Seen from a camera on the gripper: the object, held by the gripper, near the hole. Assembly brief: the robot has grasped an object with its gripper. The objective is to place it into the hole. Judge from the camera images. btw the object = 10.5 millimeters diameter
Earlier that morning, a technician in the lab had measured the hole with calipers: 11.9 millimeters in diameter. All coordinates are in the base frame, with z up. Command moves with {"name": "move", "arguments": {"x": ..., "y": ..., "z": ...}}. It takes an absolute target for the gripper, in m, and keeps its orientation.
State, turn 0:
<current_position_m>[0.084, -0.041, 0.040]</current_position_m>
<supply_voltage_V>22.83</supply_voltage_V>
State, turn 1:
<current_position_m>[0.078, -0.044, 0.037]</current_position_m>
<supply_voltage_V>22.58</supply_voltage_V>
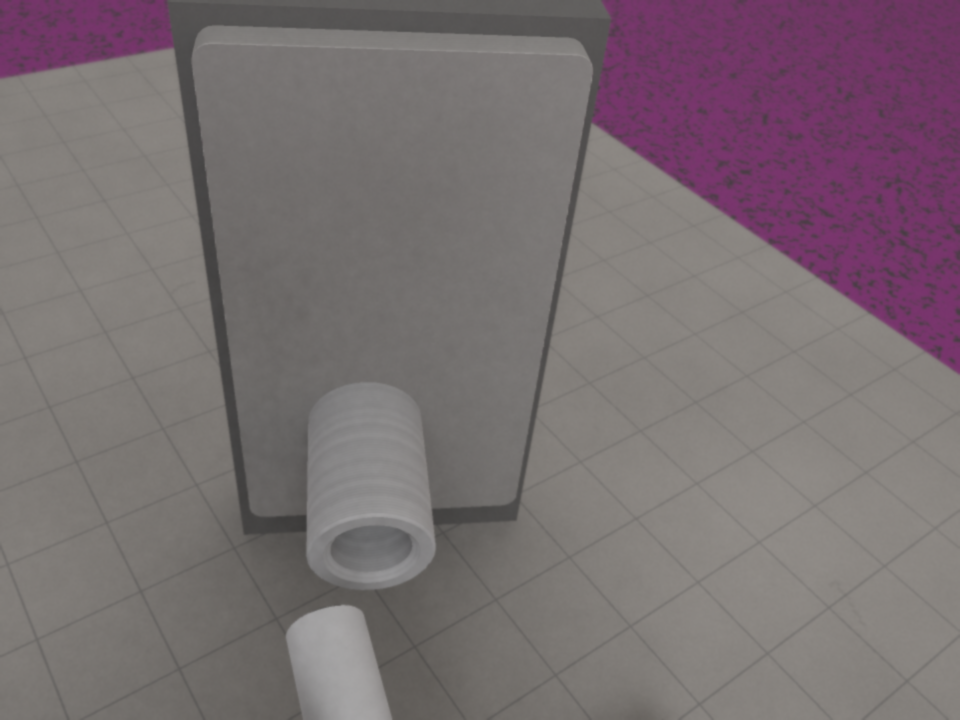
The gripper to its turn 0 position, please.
{"name": "move", "arguments": {"x": 0.084, "y": -0.041, "z": 0.040}}

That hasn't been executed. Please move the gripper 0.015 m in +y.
{"name": "move", "arguments": {"x": 0.078, "y": -0.029, "z": 0.037}}
